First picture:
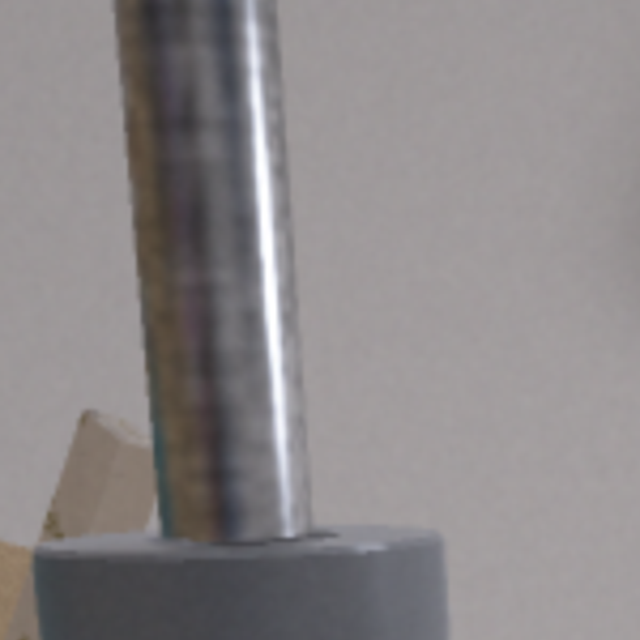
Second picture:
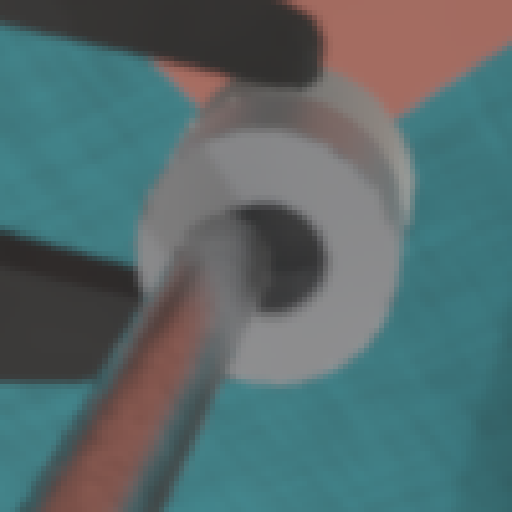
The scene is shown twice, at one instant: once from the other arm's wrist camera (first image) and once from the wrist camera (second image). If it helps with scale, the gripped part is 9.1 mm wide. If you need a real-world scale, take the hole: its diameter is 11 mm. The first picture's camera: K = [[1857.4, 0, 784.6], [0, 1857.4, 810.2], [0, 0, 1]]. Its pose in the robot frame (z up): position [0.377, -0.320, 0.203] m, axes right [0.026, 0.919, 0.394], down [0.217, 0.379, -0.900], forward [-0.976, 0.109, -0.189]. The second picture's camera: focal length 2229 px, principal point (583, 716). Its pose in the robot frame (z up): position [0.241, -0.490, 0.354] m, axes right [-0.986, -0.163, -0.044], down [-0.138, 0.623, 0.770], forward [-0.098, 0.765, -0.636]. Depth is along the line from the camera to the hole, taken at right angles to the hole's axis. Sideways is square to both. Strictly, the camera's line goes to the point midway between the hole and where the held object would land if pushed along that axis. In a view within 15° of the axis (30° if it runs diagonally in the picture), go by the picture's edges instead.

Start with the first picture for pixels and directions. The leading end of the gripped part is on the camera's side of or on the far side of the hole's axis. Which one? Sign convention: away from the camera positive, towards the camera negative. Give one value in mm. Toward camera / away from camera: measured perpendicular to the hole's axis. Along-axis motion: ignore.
-4
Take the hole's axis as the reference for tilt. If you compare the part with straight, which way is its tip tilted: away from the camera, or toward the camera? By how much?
Away from the camera, 2 degrees
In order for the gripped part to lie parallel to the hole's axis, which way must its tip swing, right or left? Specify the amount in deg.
0°
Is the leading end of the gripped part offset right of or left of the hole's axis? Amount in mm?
0 mm
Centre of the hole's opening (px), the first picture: (243, 537)
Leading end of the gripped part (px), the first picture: (237, 533)
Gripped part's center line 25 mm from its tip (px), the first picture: (204, 104)
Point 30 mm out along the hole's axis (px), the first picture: (205, 38)
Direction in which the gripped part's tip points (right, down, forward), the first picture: [0.01, 0.97, 0.24]
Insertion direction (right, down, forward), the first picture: [0.02, 0.98, 0.21]
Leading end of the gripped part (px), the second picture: (224, 261)
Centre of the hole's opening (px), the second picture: (267, 259)
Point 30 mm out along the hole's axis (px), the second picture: (233, 352)
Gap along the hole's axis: 0 mm
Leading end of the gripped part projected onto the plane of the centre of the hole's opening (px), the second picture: (225, 259)
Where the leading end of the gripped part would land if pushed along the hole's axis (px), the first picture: (238, 541)
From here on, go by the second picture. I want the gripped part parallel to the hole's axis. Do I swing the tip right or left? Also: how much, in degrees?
Left, 1°
